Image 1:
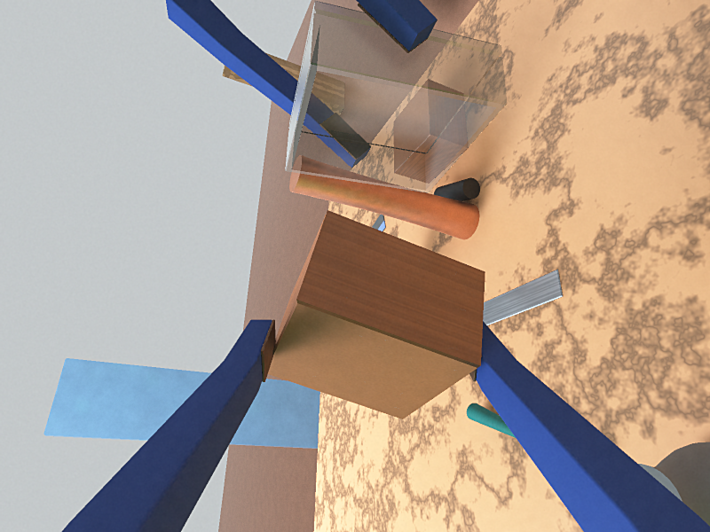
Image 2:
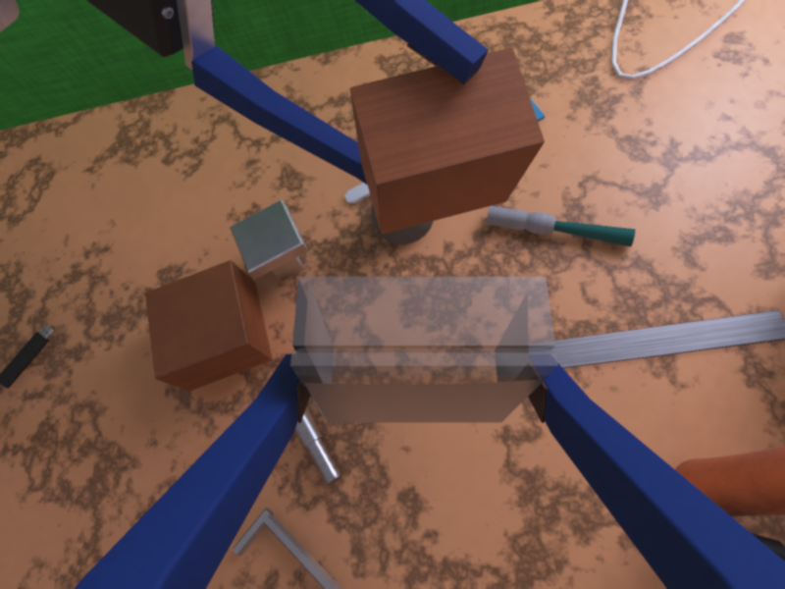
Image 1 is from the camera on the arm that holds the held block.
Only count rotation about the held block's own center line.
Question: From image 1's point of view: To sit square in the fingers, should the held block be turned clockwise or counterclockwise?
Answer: Counterclockwise

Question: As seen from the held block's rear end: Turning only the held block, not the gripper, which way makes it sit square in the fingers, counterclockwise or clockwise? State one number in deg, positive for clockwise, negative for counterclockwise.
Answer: -18

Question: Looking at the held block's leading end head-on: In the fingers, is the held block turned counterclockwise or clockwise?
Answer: Counterclockwise
